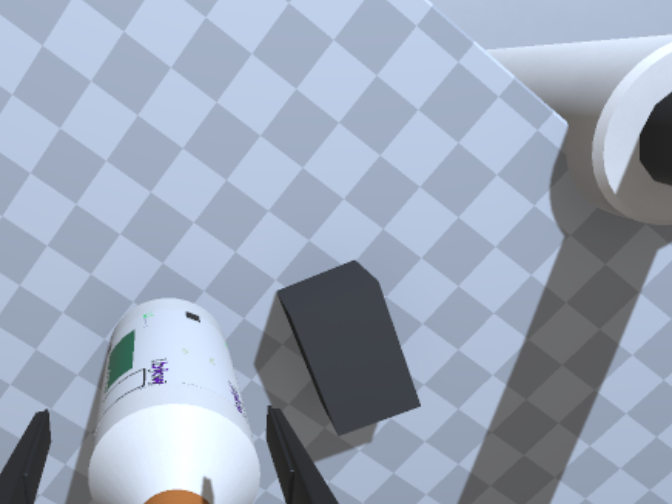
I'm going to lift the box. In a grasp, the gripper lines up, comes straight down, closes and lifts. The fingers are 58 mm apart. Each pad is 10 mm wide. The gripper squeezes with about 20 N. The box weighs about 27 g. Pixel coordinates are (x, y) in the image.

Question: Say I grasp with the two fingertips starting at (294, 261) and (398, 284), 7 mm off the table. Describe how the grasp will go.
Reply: It slips out as the fingers close.
